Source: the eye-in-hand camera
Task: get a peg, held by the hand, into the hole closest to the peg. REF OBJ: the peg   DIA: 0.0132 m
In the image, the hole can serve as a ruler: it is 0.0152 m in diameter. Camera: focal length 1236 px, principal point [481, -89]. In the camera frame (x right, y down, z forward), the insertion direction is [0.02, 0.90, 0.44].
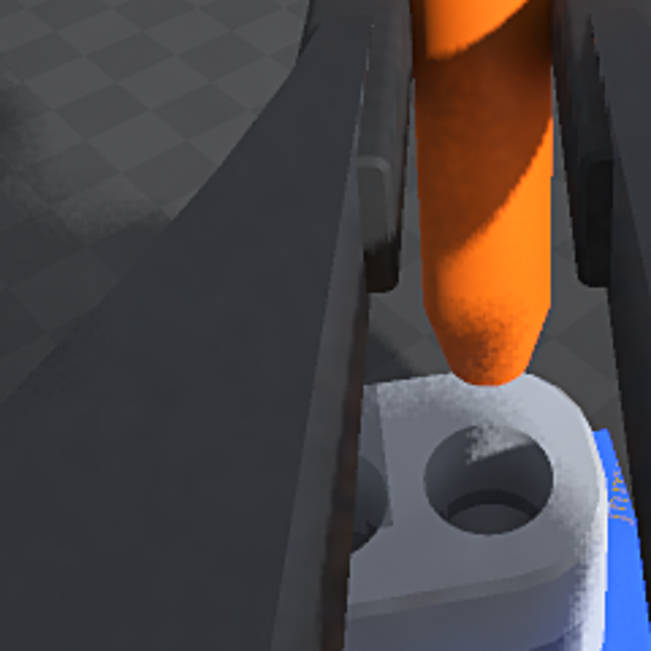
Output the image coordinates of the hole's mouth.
[488, 477]
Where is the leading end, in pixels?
[487, 356]
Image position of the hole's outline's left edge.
[423, 479]
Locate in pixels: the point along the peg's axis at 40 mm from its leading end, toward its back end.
[481, 21]
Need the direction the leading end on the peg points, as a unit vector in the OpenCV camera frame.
[0.02, 0.92, 0.39]
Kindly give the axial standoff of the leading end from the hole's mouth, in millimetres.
23 mm
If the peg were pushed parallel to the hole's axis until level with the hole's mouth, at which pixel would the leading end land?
[491, 507]
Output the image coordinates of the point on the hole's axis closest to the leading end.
[484, 327]
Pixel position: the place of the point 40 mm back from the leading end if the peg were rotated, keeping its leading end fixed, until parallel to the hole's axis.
[479, 34]
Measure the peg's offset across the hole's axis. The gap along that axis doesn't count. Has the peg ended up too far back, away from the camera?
No
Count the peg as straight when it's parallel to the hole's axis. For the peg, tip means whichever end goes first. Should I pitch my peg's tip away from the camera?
Yes.
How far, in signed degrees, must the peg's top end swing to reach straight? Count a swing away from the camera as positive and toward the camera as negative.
-3°
